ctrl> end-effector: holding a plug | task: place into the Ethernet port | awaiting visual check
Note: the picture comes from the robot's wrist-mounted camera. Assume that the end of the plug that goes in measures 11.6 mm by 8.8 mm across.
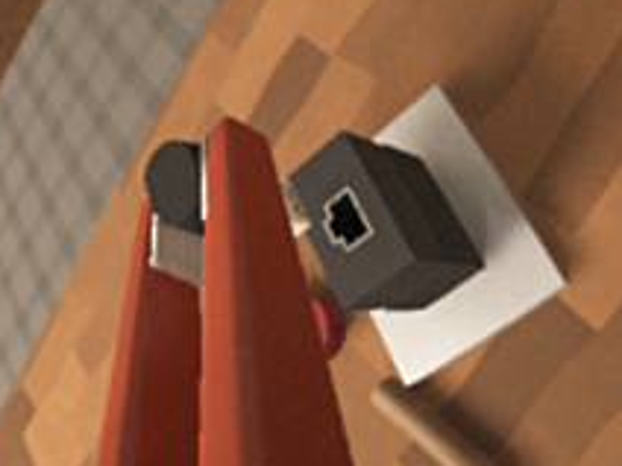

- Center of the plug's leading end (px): (288,211)
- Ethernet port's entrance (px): (347,219)
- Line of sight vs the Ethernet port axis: 33°
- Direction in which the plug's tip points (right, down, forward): [0.66, 0.22, 0.72]
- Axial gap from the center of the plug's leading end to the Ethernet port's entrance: 24.2 mm
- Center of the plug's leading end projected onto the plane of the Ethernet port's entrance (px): (349,222)
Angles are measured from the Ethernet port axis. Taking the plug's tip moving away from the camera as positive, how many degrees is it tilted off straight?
2°
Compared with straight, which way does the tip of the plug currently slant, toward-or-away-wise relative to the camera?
Away from the camera
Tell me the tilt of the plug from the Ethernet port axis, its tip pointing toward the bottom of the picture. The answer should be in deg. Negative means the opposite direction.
2
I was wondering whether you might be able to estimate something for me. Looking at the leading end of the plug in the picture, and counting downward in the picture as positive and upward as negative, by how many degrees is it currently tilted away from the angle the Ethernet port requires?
+2°
